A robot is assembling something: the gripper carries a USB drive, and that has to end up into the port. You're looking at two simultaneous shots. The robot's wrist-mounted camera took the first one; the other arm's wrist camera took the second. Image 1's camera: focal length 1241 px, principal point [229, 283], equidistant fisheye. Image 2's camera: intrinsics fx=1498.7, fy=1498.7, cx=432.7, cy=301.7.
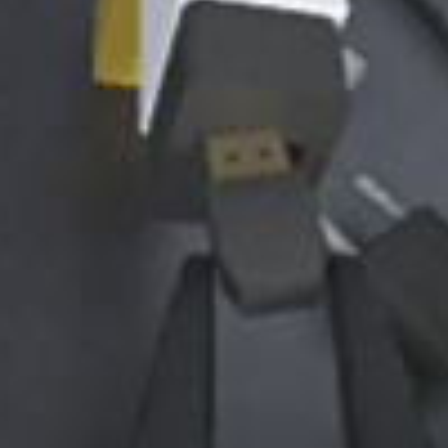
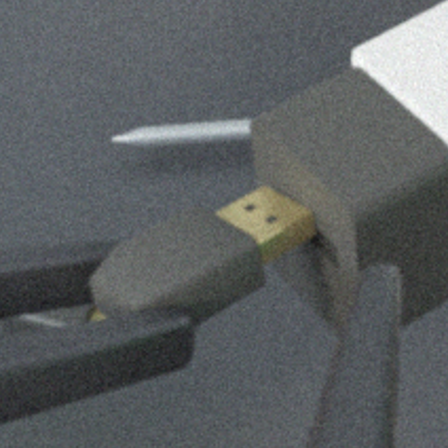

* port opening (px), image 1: [265, 151]
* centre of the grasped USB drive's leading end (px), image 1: [242, 141]
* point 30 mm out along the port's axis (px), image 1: [278, 300]
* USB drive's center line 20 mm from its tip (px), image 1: [264, 231]
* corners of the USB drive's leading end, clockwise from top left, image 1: [205, 136], [278, 127], [277, 147], [206, 156]
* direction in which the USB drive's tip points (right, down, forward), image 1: [-0.17, -0.76, 0.63]
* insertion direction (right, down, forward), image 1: [-0.05, -0.82, 0.57]
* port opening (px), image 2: [314, 235]
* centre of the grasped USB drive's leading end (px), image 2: [290, 209]
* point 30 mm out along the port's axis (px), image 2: [151, 329]
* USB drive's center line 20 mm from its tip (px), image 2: [189, 267]
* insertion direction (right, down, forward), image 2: [0.78, -0.48, 0.39]
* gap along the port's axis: 1 mm
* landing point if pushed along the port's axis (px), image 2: [296, 206]
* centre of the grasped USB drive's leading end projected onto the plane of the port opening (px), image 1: [241, 137]
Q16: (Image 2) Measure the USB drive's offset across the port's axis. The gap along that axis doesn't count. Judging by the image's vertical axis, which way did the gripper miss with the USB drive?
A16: Up
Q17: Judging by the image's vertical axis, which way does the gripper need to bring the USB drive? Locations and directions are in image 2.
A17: Down
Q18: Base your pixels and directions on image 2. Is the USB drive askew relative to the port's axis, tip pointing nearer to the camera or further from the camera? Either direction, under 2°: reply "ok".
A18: further
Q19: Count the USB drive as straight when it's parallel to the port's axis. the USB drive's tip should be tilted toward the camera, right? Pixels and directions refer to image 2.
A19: yes
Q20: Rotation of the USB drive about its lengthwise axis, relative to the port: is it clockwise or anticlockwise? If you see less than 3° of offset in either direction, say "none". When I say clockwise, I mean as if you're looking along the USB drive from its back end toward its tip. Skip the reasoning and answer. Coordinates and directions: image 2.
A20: anticlockwise
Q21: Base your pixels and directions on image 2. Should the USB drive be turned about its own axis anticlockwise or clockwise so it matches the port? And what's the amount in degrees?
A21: 14° clockwise
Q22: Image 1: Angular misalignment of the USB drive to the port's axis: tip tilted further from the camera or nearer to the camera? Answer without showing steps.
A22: further
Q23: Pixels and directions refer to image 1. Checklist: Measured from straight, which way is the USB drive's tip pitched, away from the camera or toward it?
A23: The tip is pitched 4° away from the camera.
